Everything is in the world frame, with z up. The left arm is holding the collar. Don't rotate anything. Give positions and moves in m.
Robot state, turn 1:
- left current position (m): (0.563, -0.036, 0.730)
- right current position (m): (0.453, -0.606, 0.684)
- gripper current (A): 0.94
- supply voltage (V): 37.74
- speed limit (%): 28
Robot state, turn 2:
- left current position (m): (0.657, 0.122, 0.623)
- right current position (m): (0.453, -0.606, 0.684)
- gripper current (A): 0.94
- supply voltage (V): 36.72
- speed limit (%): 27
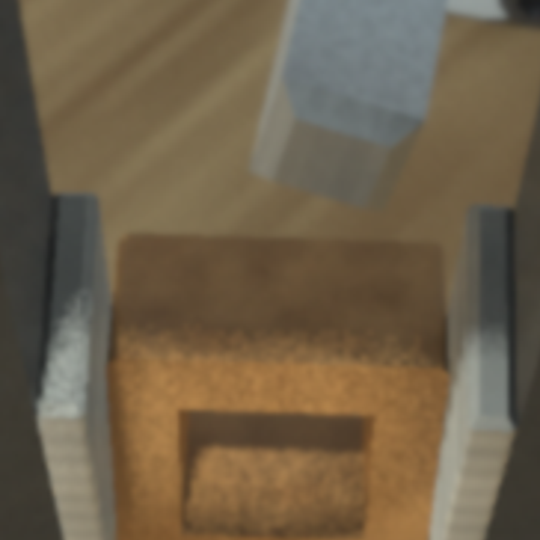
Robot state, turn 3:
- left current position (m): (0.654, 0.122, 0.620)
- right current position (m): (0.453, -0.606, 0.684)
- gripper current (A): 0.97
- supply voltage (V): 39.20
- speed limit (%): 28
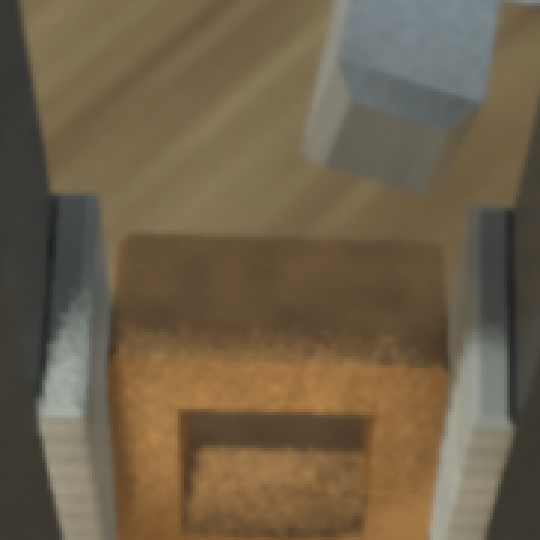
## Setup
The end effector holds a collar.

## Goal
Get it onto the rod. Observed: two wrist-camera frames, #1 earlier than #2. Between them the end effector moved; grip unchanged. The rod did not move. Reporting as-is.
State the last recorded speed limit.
28%
